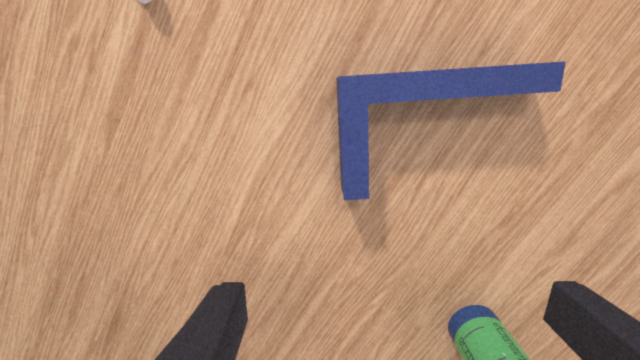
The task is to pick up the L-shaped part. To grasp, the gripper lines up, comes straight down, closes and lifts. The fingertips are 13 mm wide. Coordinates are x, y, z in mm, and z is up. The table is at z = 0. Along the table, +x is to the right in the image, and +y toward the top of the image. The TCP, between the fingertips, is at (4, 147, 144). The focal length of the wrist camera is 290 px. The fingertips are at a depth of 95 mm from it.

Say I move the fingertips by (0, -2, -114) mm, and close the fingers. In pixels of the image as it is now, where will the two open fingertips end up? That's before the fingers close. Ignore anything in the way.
(286, 190) and (425, 190)

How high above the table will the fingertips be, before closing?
29 mm

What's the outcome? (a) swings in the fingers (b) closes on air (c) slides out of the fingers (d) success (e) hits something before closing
d
